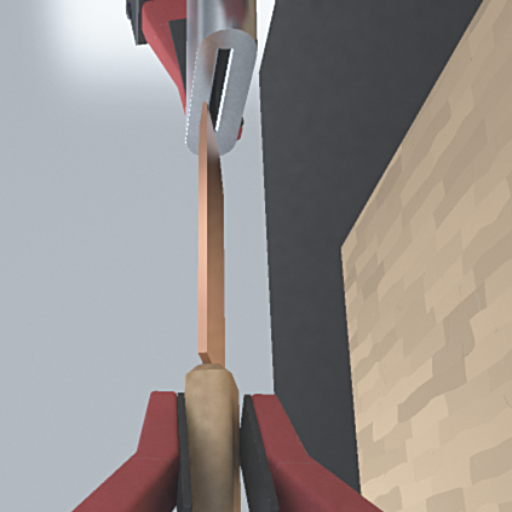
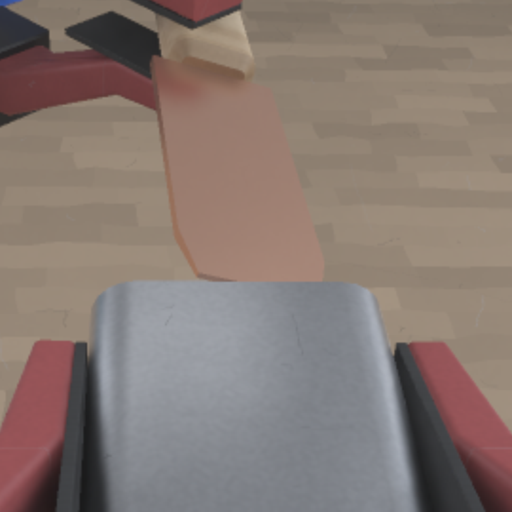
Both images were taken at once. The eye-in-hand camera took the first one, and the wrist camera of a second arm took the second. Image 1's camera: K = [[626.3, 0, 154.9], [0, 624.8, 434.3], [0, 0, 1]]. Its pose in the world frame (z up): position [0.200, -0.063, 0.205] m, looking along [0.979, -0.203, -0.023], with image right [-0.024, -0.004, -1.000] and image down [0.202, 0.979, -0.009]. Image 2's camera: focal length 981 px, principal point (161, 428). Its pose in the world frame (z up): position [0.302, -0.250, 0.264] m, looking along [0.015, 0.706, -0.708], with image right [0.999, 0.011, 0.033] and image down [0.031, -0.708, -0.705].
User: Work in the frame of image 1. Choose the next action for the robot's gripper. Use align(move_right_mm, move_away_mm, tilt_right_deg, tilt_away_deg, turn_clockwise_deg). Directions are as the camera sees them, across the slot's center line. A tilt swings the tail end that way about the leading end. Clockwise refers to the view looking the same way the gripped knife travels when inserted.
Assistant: align(1.0, -5.3, 0, 3, 17)

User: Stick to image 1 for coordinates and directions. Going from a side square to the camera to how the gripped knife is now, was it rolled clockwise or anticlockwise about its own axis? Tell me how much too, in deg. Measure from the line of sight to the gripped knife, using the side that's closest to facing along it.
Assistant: 10° anticlockwise

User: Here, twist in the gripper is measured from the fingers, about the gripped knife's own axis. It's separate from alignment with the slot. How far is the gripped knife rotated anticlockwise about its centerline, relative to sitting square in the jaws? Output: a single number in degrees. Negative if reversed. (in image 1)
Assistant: 16
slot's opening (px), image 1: (217, 93)
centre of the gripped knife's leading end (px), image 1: (212, 132)
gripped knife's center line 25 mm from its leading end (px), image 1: (212, 235)
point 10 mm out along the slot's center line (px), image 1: (217, 136)
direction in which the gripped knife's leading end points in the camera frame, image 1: [0.02, -0.96, 0.29]
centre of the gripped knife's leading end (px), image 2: (259, 288)
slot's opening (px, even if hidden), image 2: (217, 315)
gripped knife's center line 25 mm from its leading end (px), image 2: (234, 177)
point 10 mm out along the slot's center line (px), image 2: (213, 264)
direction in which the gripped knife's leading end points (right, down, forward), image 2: [0.07, 0.72, -0.69]
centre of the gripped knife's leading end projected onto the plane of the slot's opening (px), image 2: (262, 313)
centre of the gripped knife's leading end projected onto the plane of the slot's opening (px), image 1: (212, 112)

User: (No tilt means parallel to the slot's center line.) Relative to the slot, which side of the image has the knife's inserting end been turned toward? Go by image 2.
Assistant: Right
